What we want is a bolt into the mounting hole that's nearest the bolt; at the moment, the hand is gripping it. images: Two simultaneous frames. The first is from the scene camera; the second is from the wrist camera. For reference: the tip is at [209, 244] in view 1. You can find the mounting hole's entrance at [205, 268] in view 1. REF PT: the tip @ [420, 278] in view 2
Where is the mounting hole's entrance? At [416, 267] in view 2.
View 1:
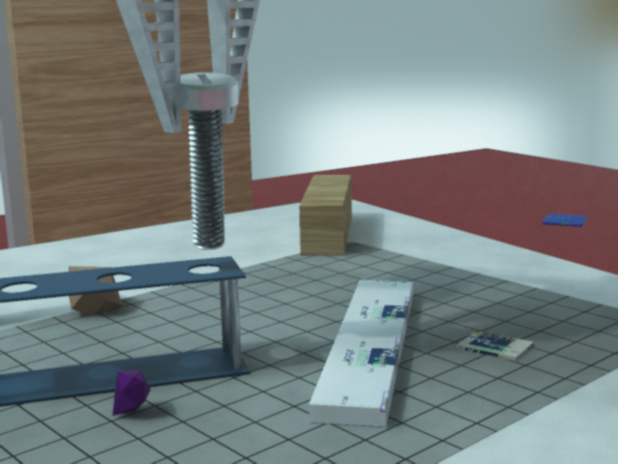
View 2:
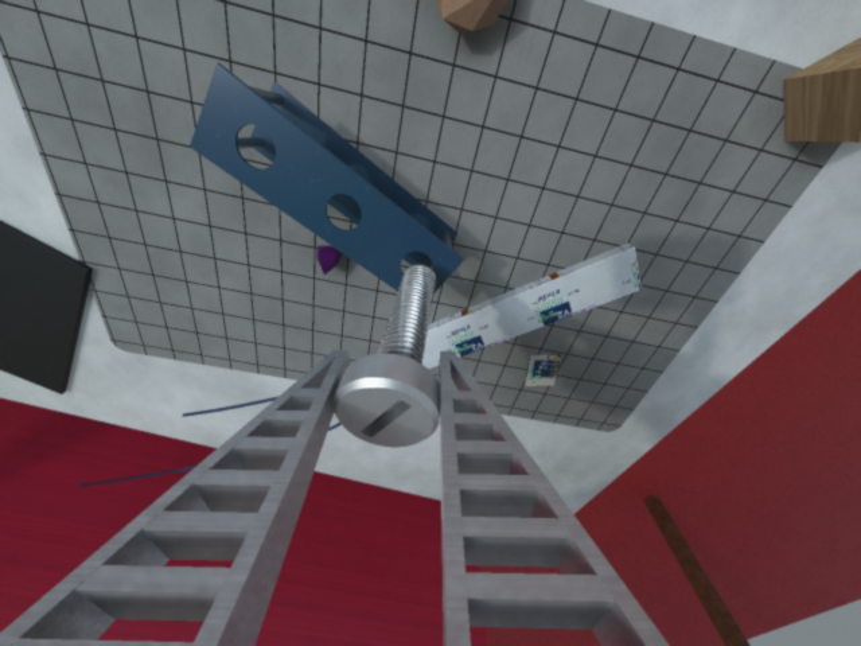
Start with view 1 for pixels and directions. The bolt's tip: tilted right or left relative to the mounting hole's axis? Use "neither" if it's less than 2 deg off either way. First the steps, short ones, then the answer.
Tip at [209, 244]
50 mm back along its center line: [206, 144]
If it were straight, that would be at [203, 141]
The difference has a component of 2.4 px right
At about 2.16 px/mm, that's 2.4 / 2.16 = 1.1 mm
Its tail end leans asin(1.1 / 50) = 1° that way, so its tip points left
Answer: neither

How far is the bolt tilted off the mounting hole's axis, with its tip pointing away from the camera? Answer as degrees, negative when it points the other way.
8
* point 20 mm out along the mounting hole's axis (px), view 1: [203, 228]
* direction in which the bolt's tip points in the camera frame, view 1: [-0.02, 0.93, 0.37]
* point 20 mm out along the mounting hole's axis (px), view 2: [414, 282]
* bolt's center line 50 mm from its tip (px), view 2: [402, 347]
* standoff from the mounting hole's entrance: 11.8 mm
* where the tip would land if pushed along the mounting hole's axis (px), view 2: [421, 269]
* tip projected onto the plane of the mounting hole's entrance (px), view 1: [210, 267]

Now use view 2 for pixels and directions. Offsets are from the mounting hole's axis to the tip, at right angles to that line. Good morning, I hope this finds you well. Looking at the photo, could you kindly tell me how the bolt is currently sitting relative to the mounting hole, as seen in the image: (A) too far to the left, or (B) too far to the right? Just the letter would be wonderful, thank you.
B

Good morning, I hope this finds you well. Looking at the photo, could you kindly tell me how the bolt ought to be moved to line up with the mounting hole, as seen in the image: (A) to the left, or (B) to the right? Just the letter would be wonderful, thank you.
A
